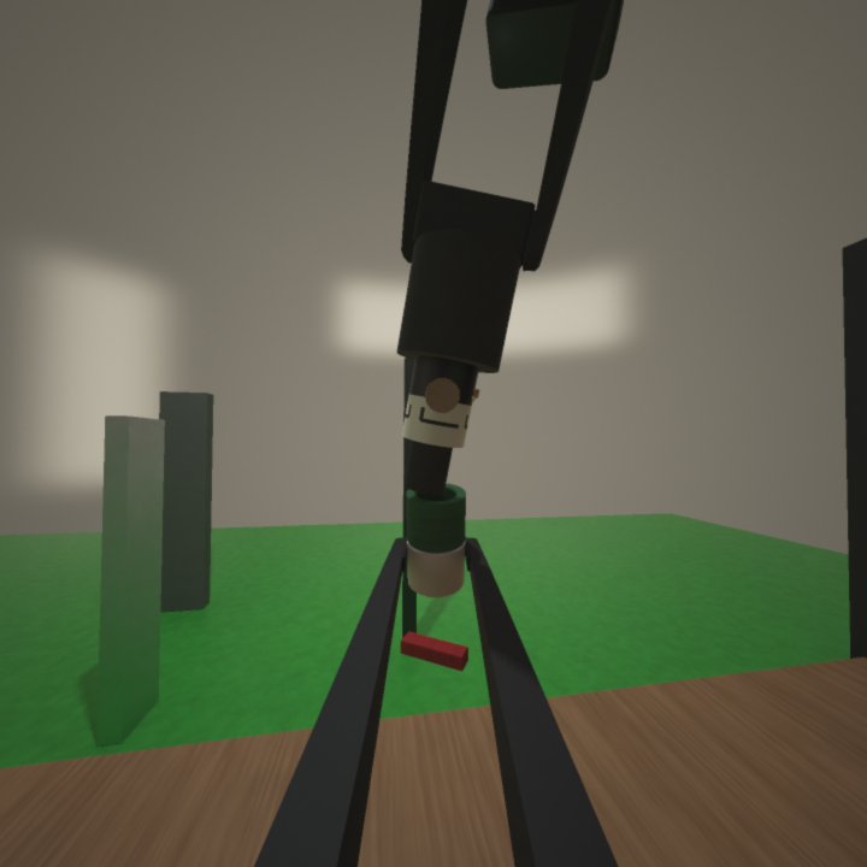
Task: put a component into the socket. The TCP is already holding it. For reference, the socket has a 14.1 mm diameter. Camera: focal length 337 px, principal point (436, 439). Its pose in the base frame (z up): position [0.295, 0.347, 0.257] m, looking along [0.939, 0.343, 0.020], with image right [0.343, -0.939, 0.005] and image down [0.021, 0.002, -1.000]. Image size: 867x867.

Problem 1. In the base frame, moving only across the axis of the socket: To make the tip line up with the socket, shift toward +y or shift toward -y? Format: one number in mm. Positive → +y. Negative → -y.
-1.9

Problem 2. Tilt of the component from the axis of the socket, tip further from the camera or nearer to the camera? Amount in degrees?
Nearer, 5°

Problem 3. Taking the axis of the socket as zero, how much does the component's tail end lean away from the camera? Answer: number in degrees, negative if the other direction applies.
5

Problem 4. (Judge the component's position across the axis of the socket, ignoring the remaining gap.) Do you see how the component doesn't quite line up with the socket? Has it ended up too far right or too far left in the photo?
It's ended up too far left.

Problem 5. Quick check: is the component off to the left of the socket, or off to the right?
It's off to the left.

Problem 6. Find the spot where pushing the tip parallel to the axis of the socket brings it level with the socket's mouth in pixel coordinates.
(424, 498)

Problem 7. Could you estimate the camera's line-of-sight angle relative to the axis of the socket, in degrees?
69°

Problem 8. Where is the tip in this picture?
(424, 488)

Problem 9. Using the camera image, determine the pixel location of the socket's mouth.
(436, 492)

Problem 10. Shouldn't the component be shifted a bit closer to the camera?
No

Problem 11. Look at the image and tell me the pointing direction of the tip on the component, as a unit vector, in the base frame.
[0.06, 0.21, -0.97]

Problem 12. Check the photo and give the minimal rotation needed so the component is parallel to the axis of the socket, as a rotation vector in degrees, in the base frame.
[-8, -9, -2]

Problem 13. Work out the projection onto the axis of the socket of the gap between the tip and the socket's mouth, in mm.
3.7 mm

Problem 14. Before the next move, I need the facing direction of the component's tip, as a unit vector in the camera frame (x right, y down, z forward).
[-0.18, 0.98, 0.11]

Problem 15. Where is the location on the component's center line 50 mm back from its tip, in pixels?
(452, 334)

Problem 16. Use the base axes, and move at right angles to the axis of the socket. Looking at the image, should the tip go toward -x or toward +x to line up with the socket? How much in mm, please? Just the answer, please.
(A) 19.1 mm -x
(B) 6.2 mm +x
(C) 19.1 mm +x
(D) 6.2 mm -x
B

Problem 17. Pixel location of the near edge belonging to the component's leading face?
(424, 493)

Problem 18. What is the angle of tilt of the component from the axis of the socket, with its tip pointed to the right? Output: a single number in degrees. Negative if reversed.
-11

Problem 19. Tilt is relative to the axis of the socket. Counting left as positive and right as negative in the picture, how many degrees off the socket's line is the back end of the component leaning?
-11°

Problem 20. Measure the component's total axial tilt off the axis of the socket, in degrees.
12°
